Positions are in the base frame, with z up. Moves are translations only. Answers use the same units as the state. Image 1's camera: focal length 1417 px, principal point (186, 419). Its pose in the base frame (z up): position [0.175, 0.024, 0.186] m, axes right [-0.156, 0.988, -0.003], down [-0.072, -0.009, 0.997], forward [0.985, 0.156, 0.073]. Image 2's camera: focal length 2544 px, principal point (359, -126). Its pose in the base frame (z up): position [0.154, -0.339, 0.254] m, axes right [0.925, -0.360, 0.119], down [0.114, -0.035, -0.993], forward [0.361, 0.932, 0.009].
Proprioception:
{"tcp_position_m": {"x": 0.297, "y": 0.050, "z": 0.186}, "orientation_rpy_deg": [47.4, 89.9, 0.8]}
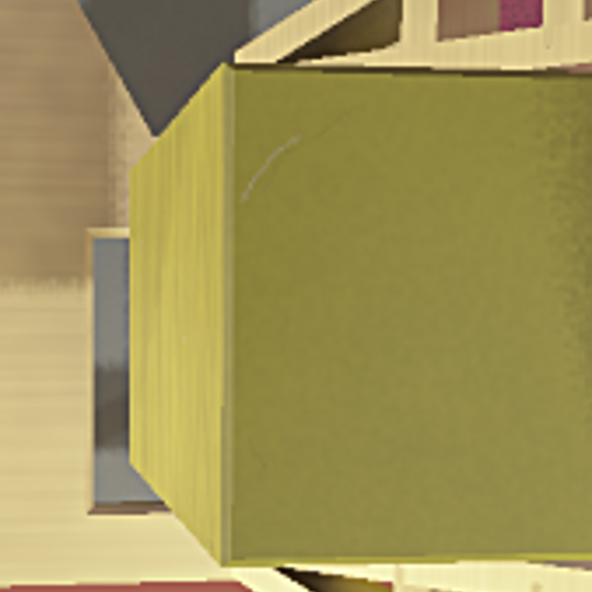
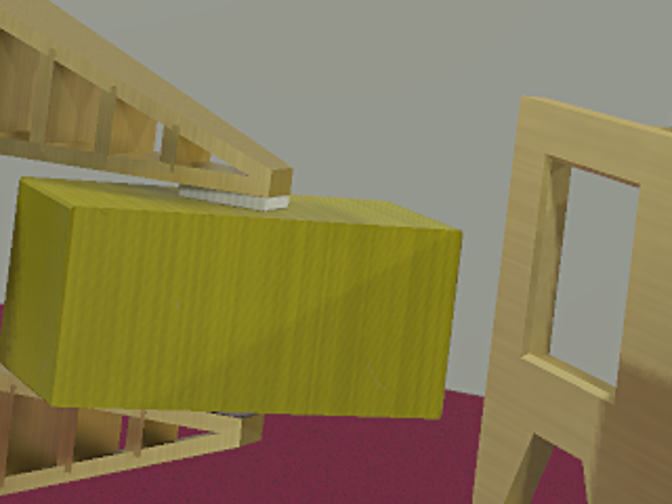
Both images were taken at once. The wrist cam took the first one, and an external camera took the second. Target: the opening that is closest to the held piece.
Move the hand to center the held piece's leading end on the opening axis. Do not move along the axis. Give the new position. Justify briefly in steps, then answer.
Now at {"x": 0.297, "y": 0.050, "z": 0.186}
Move by {"x": 0.000, "y": 0.001, "z": 0.007}
x: 0.297 + 0.000 = 0.297
y: 0.050 + 0.001 = 0.051
z: 0.186 + 0.007 = 0.193
Final answer: {"x": 0.297, "y": 0.051, "z": 0.193}

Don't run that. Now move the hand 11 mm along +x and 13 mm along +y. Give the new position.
{"x": 0.308, "y": 0.063, "z": 0.186}
